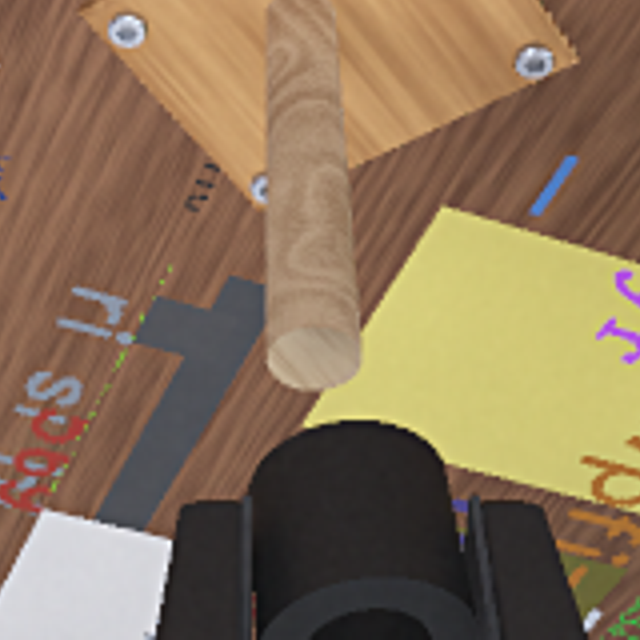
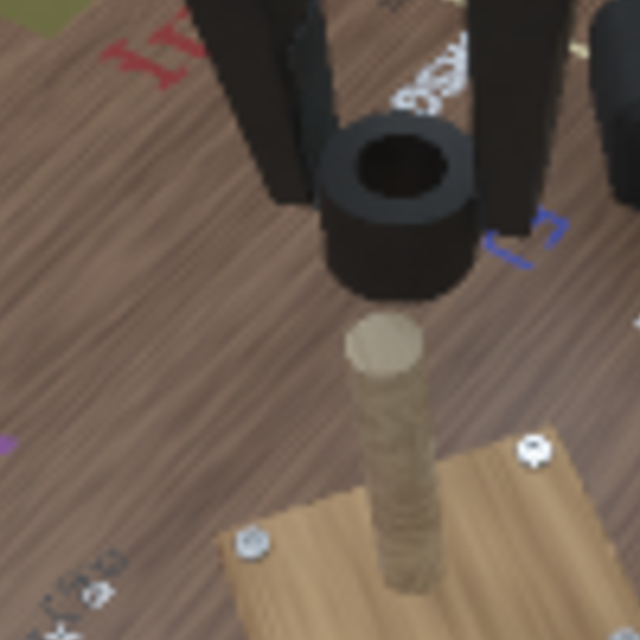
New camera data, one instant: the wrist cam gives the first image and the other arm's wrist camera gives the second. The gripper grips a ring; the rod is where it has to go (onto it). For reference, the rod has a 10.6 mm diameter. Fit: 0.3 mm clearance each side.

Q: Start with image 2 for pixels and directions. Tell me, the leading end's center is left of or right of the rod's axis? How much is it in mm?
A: Right, 3 mm

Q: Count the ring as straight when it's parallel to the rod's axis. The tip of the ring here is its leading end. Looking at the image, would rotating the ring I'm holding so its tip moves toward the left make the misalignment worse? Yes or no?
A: Yes

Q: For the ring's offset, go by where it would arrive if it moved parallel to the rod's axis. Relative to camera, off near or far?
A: Far

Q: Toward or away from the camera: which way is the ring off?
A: Away from the camera
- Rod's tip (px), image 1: (314, 359)
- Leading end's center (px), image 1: (347, 485)
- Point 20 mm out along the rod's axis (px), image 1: (322, 547)
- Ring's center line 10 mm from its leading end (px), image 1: (361, 592)
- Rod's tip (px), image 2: (384, 343)
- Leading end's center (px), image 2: (400, 247)
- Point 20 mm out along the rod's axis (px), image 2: (371, 244)
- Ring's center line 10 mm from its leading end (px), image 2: (400, 193)
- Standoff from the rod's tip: 16 mm
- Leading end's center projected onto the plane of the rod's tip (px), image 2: (408, 327)
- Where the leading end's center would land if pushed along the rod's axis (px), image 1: (338, 339)
